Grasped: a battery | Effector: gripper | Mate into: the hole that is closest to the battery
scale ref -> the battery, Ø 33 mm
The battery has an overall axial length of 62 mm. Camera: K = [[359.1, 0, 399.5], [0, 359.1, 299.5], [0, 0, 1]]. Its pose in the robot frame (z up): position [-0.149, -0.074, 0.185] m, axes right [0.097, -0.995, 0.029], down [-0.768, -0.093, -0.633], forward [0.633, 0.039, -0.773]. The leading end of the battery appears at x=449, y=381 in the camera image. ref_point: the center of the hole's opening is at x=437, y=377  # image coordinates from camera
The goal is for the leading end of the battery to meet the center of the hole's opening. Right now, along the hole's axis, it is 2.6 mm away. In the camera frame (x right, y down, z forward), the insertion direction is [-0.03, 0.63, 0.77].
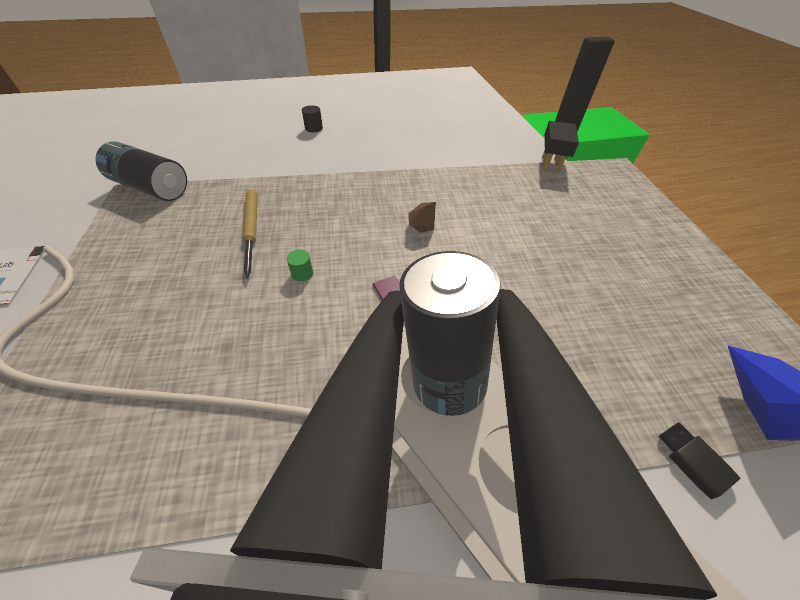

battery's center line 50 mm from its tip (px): x=449, y=304
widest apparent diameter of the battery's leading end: 74 px
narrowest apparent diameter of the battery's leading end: 64 px
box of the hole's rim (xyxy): [401, 346, 474, 413]
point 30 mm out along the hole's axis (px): x=446, y=342
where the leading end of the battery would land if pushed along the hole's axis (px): x=449, y=384
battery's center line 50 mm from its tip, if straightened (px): x=469, y=314
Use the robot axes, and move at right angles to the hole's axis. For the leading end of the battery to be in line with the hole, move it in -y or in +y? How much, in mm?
+y, 5.3 mm
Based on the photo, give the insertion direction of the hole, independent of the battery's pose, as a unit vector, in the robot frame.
[0.00, 0.00, -1.00]
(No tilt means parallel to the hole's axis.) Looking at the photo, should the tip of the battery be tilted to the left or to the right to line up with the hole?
To the left.
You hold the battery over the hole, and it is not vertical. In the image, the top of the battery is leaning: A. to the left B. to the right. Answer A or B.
A
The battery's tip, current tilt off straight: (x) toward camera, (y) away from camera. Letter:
x
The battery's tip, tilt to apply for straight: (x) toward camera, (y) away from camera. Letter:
y
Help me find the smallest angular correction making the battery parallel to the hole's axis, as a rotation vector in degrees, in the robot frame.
[8, -5, 0]
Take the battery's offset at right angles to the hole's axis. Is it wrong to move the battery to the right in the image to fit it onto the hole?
Yes
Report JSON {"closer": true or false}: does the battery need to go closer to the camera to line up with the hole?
{"closer": false}
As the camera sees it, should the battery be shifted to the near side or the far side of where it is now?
the far side
